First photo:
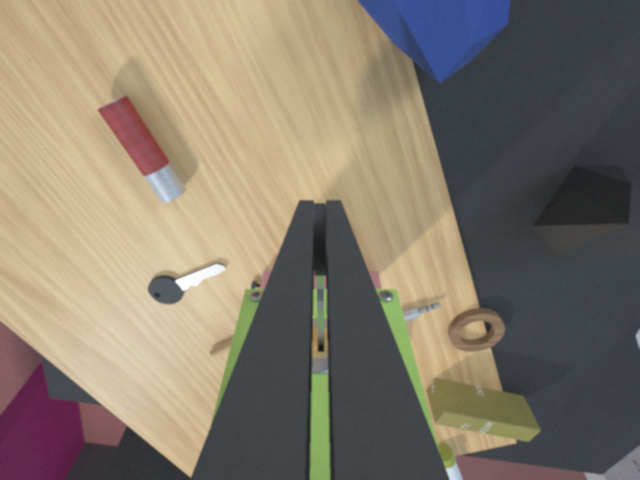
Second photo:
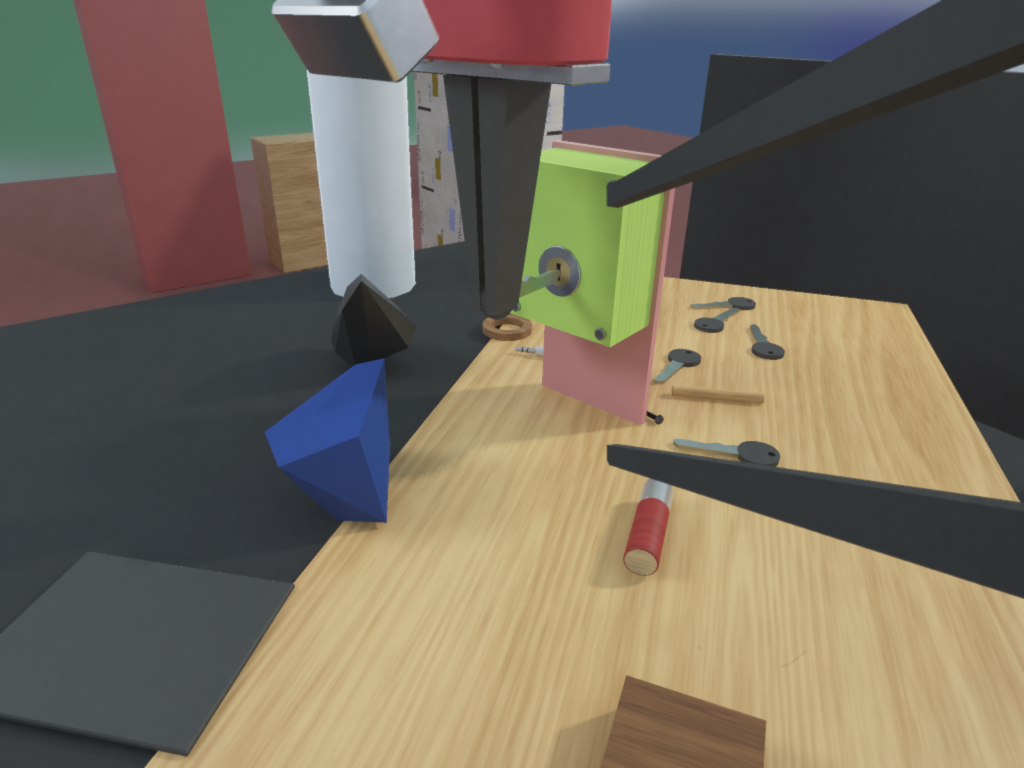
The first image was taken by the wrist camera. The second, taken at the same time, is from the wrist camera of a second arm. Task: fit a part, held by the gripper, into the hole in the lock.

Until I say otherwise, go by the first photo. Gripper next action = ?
It's lined up and straight, so slide it straight in.
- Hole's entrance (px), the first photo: (320, 342)
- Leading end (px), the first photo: (320, 342)
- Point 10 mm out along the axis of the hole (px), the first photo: (320, 321)
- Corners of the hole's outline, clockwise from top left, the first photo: (317, 333), (324, 333), (324, 352), (317, 352)
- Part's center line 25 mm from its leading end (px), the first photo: (320, 287)
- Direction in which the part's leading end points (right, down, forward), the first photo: [0.01, 0.84, 0.54]
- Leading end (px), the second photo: (558, 272)
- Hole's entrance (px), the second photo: (558, 271)
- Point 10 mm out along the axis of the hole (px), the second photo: (545, 277)
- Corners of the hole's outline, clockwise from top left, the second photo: (556, 262), (560, 263), (559, 281), (555, 279)
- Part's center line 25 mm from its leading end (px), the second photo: (525, 285)
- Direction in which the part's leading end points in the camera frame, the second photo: [0.64, -0.35, 0.68]
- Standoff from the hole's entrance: 0 mm
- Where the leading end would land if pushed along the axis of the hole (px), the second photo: (558, 272)
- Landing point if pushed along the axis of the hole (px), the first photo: (320, 342)
